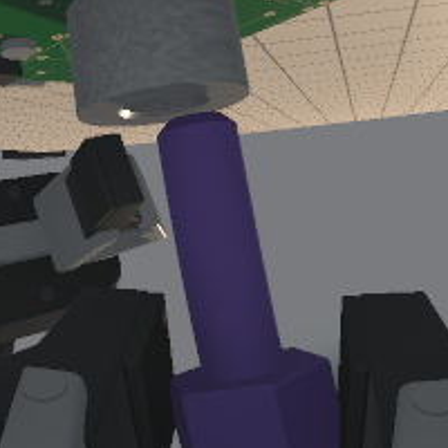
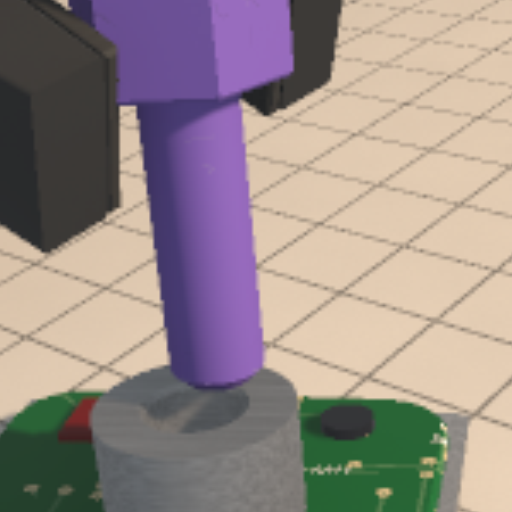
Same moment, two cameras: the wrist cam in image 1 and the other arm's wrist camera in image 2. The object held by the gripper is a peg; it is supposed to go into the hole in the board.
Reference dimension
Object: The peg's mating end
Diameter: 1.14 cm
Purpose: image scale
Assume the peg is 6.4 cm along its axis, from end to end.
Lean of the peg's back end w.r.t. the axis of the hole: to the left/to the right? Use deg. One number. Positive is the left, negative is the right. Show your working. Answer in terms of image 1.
Tip at [194, 118]
30 mm back along its center line: [235, 330]
If it were straight, that would be at [235, 330]
The difference has a component of 0.3 px to the right
At about 7.32 px/mm, that's 0.3 / 7.32 = 0.0 mm
Its back end leans asin(0.0 / 30) = 0° that way
=> 0
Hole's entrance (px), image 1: [163, 106]
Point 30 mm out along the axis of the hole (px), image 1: [202, 318]
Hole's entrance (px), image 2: [194, 405]
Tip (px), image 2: [218, 376]
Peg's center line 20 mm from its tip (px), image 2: [201, 218]
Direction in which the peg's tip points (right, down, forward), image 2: [0.08, 0.89, 0.44]
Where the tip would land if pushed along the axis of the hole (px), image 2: [220, 394]
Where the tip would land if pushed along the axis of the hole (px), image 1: [191, 101]
